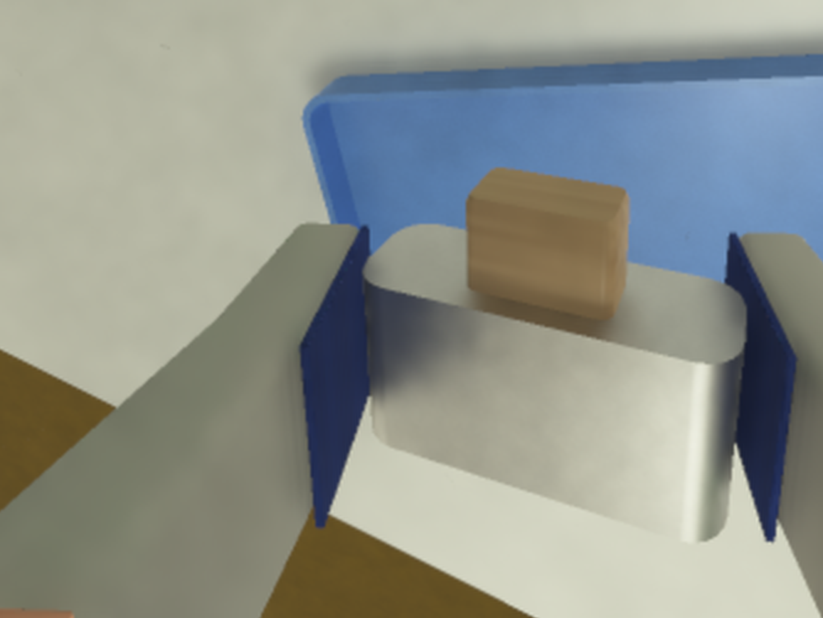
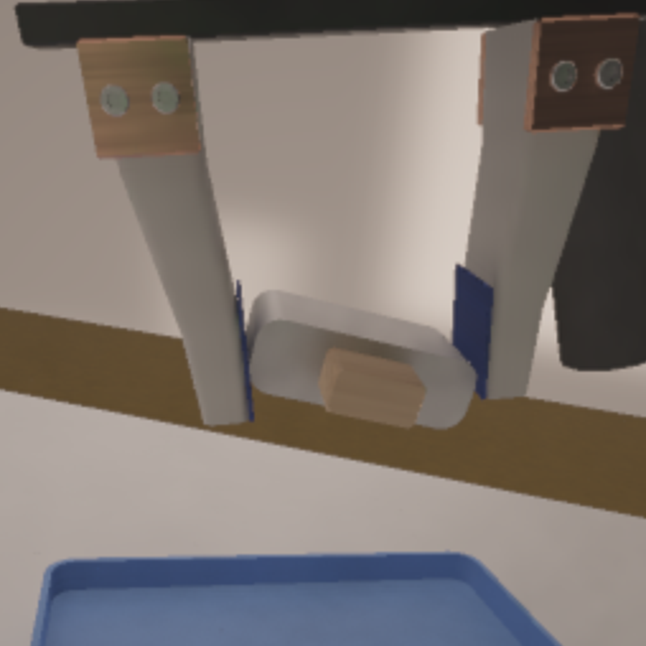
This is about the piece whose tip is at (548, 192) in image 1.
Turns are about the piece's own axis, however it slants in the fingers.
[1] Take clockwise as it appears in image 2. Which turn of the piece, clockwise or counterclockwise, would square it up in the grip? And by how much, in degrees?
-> counterclockwise, 18°
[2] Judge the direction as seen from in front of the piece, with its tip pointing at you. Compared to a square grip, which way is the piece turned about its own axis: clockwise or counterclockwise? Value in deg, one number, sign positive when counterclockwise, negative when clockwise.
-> -18
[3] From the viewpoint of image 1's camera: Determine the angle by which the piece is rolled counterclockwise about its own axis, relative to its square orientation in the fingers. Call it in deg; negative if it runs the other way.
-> -18
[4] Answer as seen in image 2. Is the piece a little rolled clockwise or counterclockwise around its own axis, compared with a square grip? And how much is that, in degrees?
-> clockwise, 18°
